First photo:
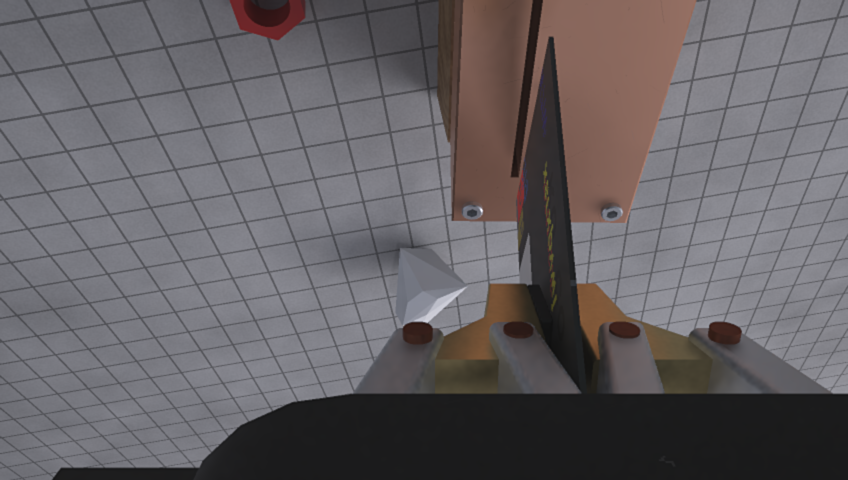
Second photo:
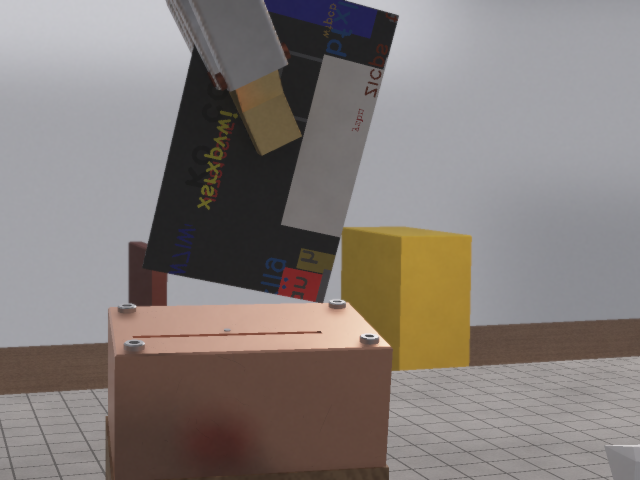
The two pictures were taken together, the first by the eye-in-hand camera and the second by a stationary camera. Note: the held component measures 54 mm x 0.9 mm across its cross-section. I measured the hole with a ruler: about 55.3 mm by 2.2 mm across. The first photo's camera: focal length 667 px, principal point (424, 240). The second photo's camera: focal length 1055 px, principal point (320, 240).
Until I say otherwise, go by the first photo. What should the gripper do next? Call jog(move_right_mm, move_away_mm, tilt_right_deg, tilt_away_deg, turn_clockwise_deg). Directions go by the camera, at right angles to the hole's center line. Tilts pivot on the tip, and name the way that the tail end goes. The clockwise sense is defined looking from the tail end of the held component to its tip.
jog(0.2, -1.2, 4, -12, 0)
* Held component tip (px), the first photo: (531, 131)
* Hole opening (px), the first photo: (526, 88)
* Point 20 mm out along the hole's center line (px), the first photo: (534, 142)
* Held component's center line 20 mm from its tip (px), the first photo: (536, 207)
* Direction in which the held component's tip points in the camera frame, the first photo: [0.03, -0.86, 0.51]
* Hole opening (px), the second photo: (229, 334)
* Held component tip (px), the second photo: (234, 286)
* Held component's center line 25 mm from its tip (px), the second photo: (255, 203)
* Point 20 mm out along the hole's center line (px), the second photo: (230, 267)
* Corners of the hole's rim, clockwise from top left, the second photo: (133, 335), (320, 331), (321, 333), (133, 338)
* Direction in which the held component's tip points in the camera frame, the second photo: [-0.25, 0.95, 0.16]
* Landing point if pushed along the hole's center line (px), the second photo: (233, 334)
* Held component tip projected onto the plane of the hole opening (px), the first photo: (526, 92)
